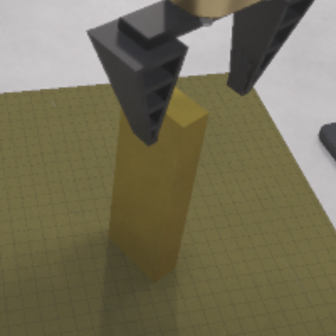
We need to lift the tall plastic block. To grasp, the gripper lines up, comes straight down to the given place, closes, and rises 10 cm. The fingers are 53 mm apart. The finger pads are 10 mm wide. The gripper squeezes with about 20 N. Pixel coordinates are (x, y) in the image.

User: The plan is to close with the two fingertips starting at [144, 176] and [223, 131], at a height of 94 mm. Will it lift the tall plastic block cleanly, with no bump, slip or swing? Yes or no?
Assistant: Yes
